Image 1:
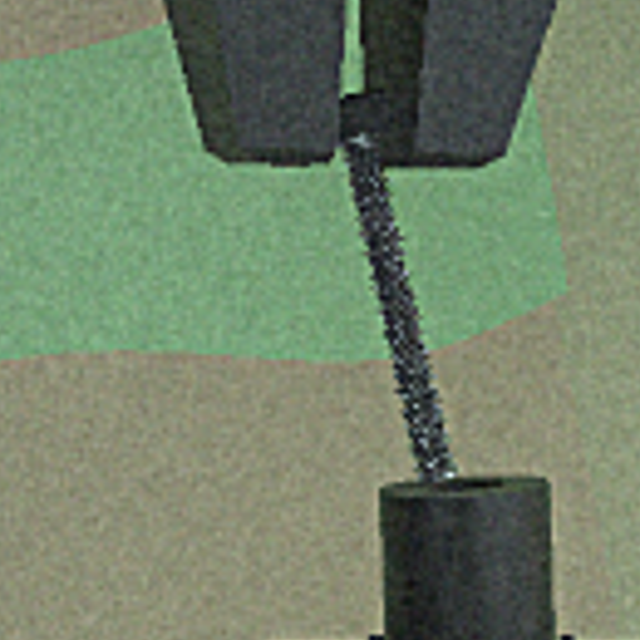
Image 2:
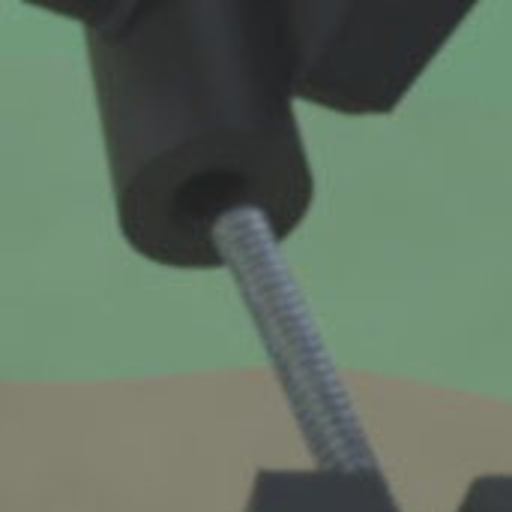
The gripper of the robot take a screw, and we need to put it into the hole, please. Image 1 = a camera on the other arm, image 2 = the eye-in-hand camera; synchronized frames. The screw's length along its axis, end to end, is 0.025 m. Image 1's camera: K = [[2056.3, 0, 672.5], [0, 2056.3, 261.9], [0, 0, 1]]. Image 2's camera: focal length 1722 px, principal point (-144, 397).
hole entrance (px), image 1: (464, 485)
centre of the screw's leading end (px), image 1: (438, 478)
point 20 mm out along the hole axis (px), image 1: (452, 166)
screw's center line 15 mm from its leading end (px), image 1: (383, 247)
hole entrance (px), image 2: (215, 203)
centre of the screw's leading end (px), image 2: (237, 223)
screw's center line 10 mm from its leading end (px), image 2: (303, 368)
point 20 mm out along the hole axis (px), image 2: (286, 506)
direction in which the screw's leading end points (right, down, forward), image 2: [-0.22, -0.81, 0.55]
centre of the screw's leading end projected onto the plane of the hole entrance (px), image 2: (236, 218)
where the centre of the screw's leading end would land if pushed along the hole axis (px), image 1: (438, 485)

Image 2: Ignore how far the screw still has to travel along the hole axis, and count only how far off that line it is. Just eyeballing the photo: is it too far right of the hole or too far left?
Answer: It's too far right.

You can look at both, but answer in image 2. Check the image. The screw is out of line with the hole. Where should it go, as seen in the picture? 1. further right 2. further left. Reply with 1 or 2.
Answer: 2

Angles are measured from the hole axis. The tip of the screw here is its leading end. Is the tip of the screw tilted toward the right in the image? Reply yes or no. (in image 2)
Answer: no

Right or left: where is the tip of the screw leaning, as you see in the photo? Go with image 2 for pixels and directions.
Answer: left

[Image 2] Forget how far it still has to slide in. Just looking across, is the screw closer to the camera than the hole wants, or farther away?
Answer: farther away

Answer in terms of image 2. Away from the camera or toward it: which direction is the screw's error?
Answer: Away from the camera.

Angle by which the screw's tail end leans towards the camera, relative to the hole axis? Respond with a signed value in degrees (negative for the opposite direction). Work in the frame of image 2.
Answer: -7

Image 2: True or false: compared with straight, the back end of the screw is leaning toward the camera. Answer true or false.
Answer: false
